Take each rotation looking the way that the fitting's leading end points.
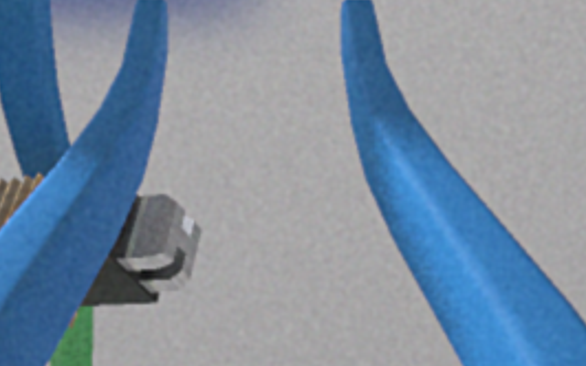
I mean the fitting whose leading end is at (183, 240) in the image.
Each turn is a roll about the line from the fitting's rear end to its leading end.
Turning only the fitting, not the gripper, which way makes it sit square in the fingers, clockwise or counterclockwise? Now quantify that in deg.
29° counterclockwise
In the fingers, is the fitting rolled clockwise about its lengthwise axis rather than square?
yes
